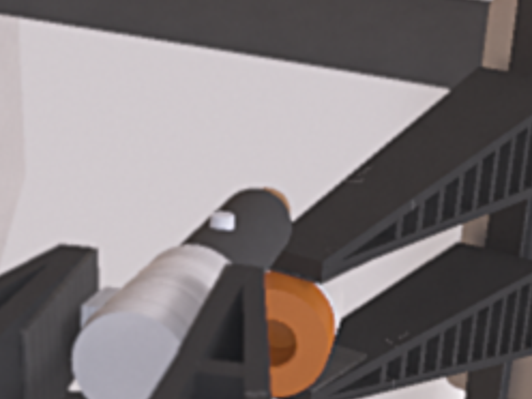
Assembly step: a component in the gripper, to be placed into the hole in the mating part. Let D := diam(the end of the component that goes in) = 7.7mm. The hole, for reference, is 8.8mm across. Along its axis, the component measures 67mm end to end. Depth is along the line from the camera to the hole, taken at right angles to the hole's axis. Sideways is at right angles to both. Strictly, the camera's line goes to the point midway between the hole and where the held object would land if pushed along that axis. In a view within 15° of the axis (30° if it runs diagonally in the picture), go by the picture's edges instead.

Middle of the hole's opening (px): (270, 344)
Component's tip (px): (267, 209)
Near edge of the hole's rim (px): (282, 323)
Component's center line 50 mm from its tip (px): (178, 311)
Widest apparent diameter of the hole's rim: 51 px
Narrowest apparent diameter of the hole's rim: 46 px
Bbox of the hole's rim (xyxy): [244, 320, 295, 367]
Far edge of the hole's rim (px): (258, 364)
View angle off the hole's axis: 24.9°
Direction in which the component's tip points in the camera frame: [0.04, -0.28, 0.96]
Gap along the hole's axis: 0.3 mm
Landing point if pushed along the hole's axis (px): (268, 208)

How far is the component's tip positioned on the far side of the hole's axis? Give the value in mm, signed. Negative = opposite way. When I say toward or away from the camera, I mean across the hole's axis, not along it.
-21.2

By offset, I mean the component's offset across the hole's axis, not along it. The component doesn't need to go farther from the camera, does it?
Yes, it does.

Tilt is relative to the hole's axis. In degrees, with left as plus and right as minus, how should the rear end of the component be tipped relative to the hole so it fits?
-1.9°

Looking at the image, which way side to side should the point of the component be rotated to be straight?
Left

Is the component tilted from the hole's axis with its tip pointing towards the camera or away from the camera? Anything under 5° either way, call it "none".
none
